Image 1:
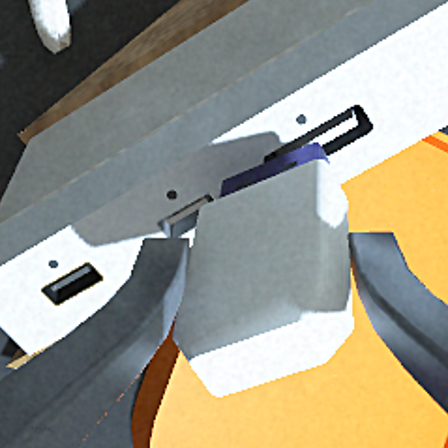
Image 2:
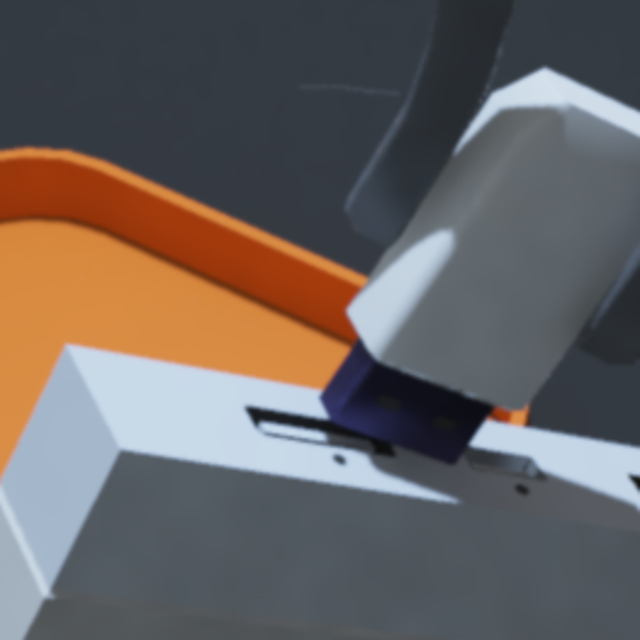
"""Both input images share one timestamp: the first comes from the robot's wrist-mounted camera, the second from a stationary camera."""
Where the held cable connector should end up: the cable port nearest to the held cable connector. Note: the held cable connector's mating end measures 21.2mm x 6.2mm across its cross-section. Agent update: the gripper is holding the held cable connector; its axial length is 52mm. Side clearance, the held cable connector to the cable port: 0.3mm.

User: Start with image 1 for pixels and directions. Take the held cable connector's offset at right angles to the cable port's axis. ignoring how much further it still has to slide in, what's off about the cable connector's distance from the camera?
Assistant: it's too far
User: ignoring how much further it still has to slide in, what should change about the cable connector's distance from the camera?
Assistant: make it closer
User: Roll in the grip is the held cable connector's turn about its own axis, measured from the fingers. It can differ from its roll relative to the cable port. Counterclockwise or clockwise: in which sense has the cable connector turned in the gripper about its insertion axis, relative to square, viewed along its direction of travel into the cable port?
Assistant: Counterclockwise
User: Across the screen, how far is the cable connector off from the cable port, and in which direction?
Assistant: 9.0 mm to the left
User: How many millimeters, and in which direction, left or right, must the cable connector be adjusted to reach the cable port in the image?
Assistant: 9.0 mm, right
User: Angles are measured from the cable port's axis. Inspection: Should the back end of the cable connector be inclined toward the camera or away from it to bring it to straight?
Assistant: The back end should be inclined 3° toward the camera.
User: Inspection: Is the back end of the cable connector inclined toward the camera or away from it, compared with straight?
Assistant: The back end is inclined 3° away from the camera.
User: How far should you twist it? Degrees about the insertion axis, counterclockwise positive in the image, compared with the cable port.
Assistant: +4
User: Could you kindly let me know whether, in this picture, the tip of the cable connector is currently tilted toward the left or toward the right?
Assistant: The tip is tilted toward the right.
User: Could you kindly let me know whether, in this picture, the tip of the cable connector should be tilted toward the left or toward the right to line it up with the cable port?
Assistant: The tip should be tilted toward the left.
